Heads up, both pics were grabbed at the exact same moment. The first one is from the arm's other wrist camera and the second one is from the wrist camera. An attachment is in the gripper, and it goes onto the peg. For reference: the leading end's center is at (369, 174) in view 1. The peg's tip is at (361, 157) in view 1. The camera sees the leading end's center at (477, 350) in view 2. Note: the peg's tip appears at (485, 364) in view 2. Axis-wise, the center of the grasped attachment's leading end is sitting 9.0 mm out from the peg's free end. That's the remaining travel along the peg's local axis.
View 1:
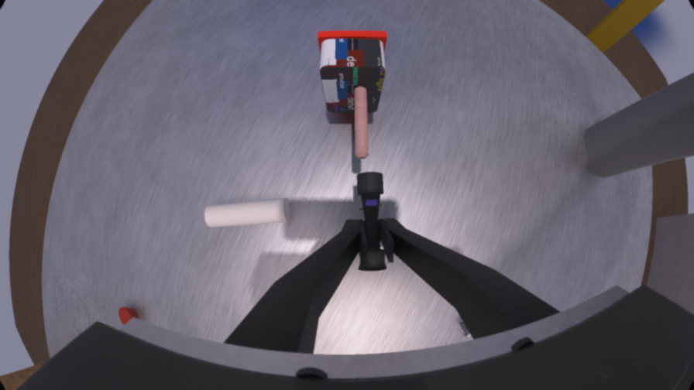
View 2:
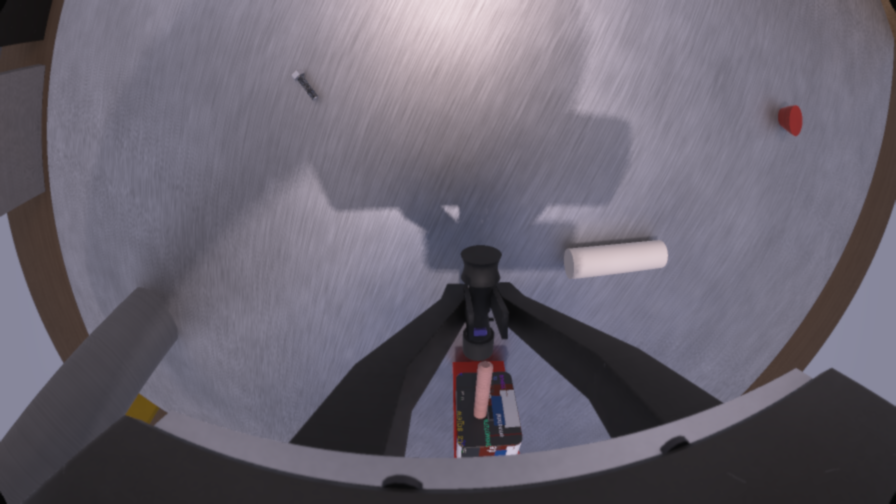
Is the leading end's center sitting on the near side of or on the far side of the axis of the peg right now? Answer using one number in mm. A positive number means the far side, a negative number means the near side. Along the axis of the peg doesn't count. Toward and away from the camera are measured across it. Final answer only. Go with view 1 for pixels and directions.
1.3

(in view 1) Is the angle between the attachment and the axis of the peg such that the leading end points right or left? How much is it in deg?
left, 1°

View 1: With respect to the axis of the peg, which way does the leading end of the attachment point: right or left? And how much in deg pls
left, 1°

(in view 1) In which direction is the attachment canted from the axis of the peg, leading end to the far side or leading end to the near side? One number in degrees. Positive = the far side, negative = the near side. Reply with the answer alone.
0
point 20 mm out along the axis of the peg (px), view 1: (362, 194)
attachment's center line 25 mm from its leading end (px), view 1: (371, 221)
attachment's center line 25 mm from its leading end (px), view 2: (479, 307)
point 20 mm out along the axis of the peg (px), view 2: (488, 334)
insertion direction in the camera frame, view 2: [0.01, 0.89, 0.46]
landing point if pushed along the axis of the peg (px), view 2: (476, 363)
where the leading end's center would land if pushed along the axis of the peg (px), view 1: (369, 158)

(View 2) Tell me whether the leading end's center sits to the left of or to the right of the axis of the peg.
left

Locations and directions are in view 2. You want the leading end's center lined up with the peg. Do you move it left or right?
right
